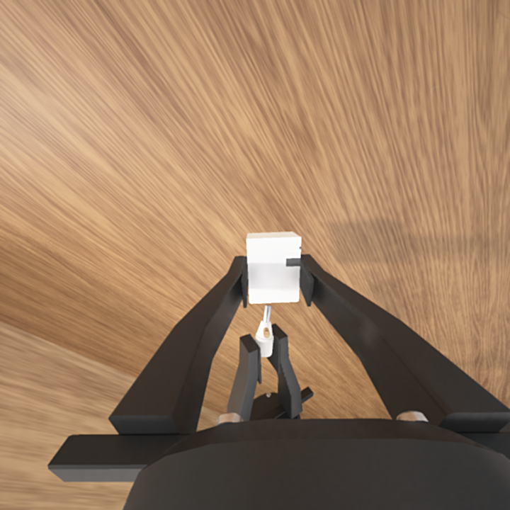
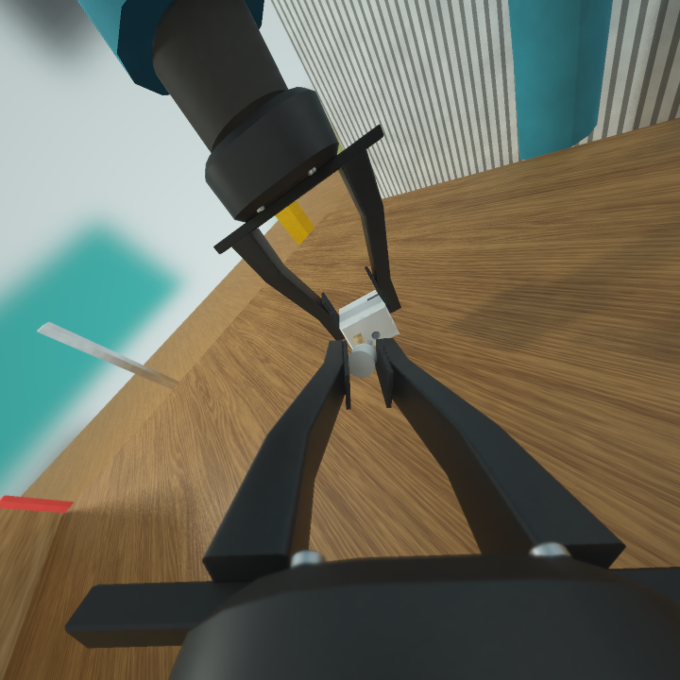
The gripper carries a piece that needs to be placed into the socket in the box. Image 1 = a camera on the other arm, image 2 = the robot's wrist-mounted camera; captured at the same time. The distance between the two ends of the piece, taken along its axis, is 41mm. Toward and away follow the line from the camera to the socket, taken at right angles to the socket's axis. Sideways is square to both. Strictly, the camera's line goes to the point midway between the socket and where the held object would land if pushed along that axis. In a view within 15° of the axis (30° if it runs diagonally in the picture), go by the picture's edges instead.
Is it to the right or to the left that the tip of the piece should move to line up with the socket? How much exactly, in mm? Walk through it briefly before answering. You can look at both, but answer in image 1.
Tip at (268, 305), socket at (274, 292)
Gap along the axis ≈ 11.4 mm
Pushed straight in, it lands at (267, 293)
Its miss has a component of 6.9 px to the left
Scale that way ≈ 1.18 px/mm
Offset = 6.9 / 1.18 = 5.8 mm
Answer: 5.8 mm right
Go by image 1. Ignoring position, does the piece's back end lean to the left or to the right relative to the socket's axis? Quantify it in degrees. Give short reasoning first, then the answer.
Tip at (268, 305)
30 mm back along its center line: (264, 339)
If it were straight, that would be at (268, 334)
The difference has a component of 4.1 px to the left
At about 1.12 px/mm, that's 4.1 / 1.12 = 3.7 mm
Its back end leans asin(3.7 / 30) = 7° that way, so its tip points to the right
Answer: 7 degrees left
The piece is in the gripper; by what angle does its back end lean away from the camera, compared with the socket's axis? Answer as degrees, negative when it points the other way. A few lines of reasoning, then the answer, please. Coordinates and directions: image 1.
Tip at (268, 305)
30 mm back along its center line: (264, 339)
If it were straight, that would be at (268, 334)
The difference has a component of 6.4 px nearer to the camera
At about 0.81 px/mm, that's 6.4 / 0.81 = 7.9 mm
Its back end leans asin(7.9 / 30) = 15° that way, so its tip points further from the camera
Answer: -15
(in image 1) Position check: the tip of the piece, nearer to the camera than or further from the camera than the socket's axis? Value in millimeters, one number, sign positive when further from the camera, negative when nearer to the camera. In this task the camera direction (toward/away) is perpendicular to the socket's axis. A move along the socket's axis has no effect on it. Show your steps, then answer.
Image 1: tip at (268, 305), socket at (274, 292)
Image 2: tip at (369, 343), socket at (376, 335)
Let g be the gap along the axis, d the offset away from image 1's camera, and s the offset to the right in image 1
s ≈ -5.8 mm
In image 1 it looks 11.2 mm out along the axis: 0.88 g - 0.47 d - 0.01 s = 11.2
In image 2 it looks 3.9 mm out along the axis: 0.42 g + 0.89 d - 0.2 s = 3.9
Solving: g = 11.4 mm, d = -2.3 mm
Answer: -2.3
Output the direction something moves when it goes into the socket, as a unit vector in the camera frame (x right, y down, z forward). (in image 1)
[-0.03, -0.96, -0.27]
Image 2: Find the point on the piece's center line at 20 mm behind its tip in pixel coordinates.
(365, 352)
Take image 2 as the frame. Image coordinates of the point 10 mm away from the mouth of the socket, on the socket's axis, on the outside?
(378, 341)
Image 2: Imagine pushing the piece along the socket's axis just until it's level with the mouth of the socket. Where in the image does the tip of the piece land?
(367, 337)
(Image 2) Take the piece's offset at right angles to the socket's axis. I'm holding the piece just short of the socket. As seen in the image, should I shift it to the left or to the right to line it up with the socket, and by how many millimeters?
To the right, 6.2 mm
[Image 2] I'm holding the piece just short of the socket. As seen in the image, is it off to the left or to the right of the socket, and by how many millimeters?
To the left, 6.2 mm
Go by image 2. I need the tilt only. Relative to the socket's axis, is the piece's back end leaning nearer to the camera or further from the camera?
nearer
